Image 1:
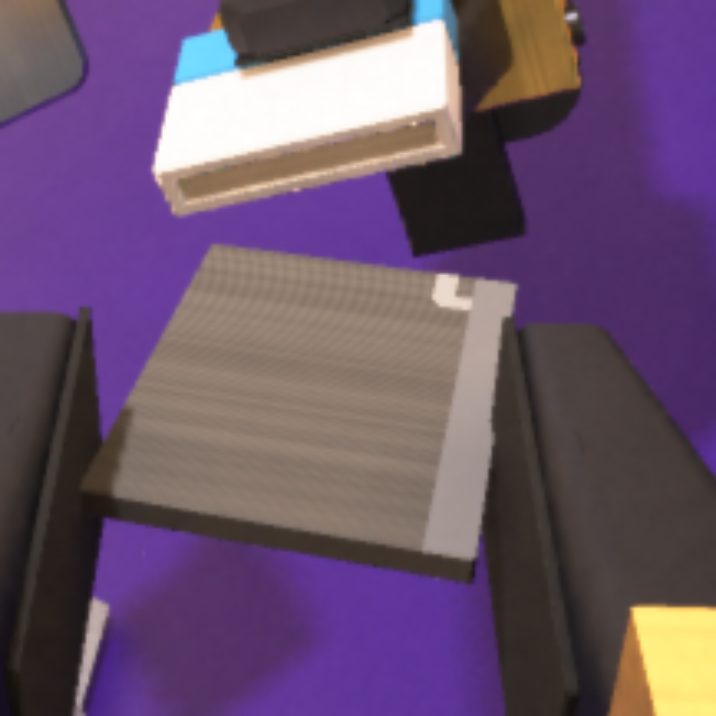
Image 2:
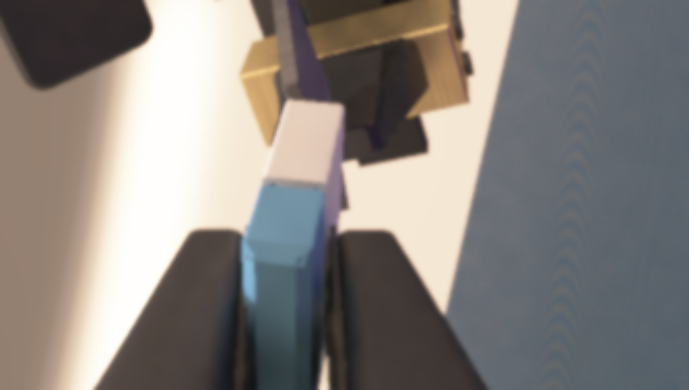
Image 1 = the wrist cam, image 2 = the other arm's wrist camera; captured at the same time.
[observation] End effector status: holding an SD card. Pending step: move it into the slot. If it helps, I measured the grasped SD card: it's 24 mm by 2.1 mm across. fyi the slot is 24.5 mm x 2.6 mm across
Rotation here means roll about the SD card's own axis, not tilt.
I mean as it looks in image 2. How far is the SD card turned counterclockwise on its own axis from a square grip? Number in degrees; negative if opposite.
+1
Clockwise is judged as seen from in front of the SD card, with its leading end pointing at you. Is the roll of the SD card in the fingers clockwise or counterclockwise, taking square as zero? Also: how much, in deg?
counterclockwise, 1°
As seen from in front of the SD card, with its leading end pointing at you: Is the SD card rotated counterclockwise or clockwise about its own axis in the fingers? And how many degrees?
counterclockwise, 1°
